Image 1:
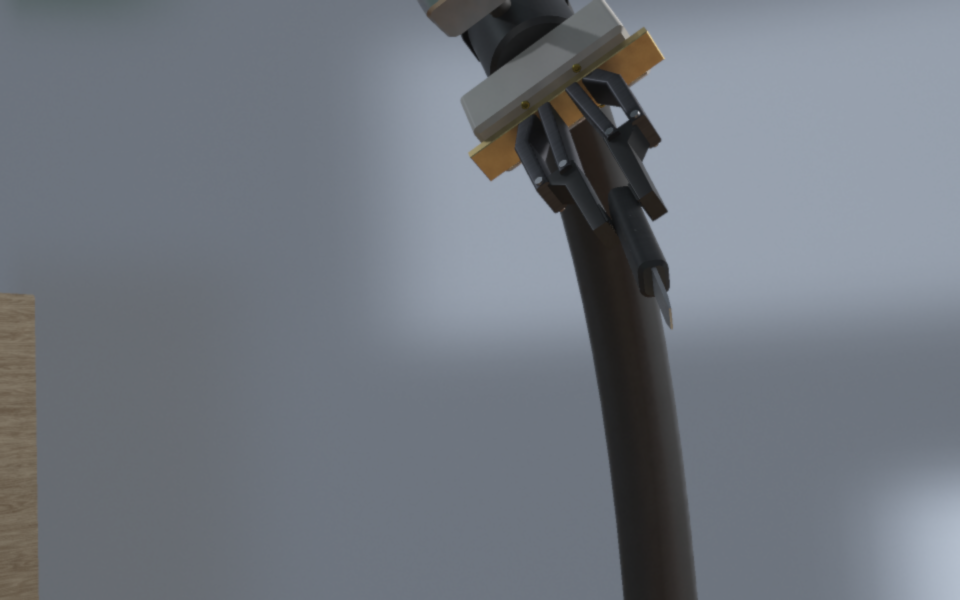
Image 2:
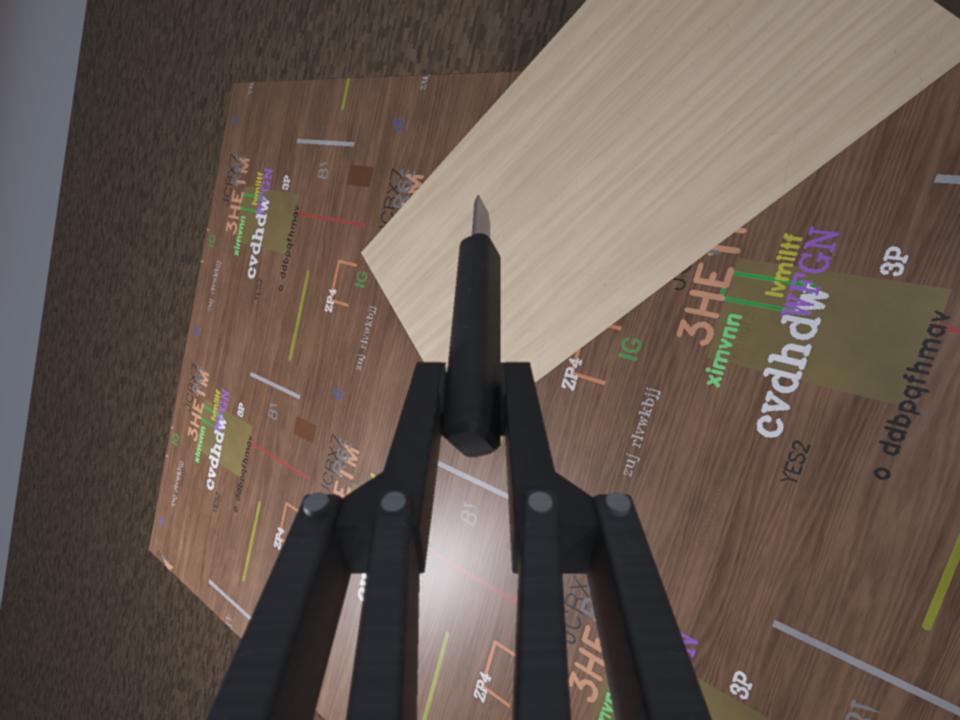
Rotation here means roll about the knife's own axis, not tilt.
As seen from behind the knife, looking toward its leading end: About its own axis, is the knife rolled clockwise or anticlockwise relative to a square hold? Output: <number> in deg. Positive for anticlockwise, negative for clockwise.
27
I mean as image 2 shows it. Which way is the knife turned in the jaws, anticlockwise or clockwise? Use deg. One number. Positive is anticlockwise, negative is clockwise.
27
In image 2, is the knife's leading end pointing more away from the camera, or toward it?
away
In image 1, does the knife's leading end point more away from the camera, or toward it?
toward
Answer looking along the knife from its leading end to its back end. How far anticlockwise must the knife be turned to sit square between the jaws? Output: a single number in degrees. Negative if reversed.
27
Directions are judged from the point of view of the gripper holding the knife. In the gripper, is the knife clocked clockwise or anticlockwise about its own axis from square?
anticlockwise
